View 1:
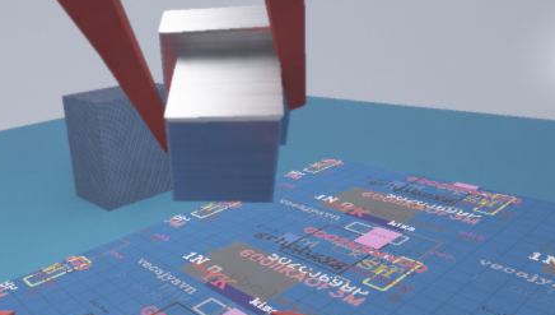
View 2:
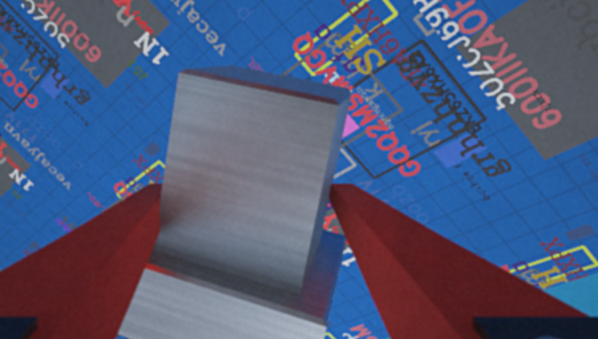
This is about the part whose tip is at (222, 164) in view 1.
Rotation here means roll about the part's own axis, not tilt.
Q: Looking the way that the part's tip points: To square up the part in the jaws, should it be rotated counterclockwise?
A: no
